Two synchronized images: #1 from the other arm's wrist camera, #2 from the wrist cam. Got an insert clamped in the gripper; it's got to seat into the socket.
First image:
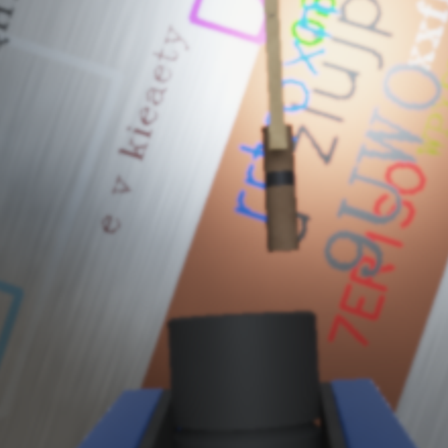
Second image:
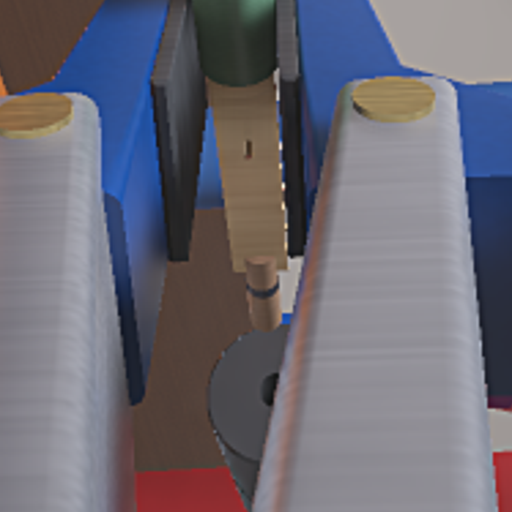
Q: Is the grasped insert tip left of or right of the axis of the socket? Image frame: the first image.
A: right

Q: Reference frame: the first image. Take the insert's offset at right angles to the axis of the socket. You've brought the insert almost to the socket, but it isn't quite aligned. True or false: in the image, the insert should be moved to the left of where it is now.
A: True

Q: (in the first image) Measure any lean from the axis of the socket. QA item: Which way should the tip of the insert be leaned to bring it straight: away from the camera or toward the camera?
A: The tip should be leaned 5° toward the camera.
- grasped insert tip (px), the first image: (283, 251)
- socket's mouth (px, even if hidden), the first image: (241, 315)
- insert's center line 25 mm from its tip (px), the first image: (272, 31)
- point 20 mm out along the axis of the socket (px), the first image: (233, 145)
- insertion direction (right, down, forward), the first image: [0.05, 1.00, 0.01]
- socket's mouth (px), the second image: (277, 390)
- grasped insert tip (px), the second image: (266, 317)
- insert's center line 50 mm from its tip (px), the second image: (235, 12)
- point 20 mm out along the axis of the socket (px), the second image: (251, 301)
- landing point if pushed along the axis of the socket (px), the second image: (274, 348)
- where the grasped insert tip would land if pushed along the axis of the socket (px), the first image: (286, 312)

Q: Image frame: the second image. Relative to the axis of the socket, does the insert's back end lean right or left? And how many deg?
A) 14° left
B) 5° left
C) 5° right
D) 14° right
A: C

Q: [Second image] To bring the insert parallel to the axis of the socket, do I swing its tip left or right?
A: right
